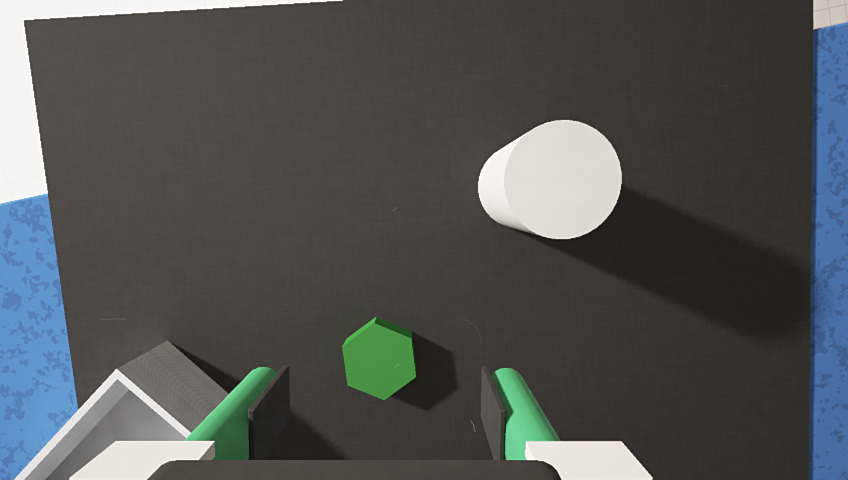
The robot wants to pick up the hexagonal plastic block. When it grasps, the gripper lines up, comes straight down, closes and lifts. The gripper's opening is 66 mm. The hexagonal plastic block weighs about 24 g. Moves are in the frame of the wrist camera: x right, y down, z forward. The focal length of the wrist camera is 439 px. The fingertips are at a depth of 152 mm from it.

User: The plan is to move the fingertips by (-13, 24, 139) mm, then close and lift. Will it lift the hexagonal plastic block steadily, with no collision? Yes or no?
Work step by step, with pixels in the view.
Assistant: Open fingertips: (334, 355) and (434, 355)
Their height above the table: 6 mm
Way in: clear.
The fingers overlap it by 10 mm from their tips.
Width at the pads: 46 mm
Once gripped, the pads press on it about 5° from head-on.
Weight: about 24 g
Center of mass: (380, 357), 0 mm horizontally from the middle of where it's gripped
The pads can hold that.
Answer: Yes

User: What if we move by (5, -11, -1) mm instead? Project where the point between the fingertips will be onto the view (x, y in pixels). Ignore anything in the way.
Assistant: (401, 358)

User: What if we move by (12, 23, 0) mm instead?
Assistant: (419, 457)

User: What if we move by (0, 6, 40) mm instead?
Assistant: (393, 373)
